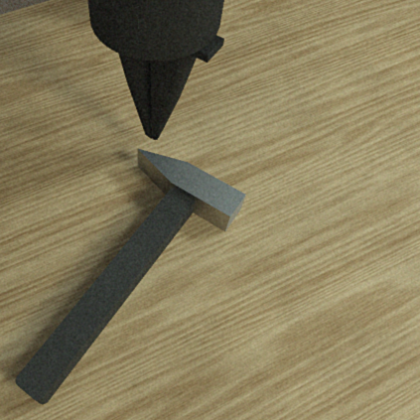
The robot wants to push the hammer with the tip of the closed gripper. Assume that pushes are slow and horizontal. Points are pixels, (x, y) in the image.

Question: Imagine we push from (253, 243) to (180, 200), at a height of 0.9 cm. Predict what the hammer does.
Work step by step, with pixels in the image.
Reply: In the image, it goes mostly left.
The center of mass is at (186, 199).
The push's line passes through the center of mass.
Pushing left, through the center of mass, slides it with almost no turn.
Answer: It slides along with almost no turn.
